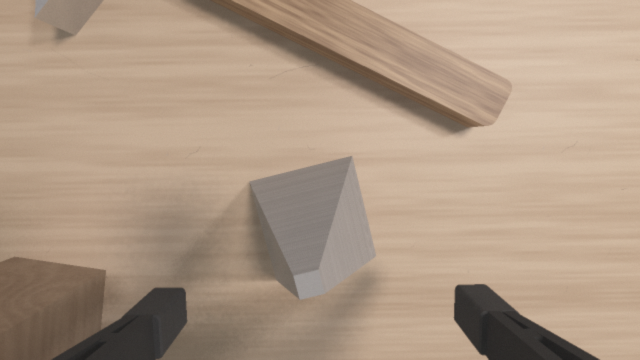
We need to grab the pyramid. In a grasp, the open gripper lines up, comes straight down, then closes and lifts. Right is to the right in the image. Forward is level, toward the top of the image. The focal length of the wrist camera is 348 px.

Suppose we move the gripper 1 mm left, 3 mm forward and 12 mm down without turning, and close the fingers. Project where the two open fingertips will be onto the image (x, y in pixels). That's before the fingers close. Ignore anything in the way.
(195, 282) and (436, 279)

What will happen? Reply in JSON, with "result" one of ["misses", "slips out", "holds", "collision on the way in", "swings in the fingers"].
{"result": "holds"}
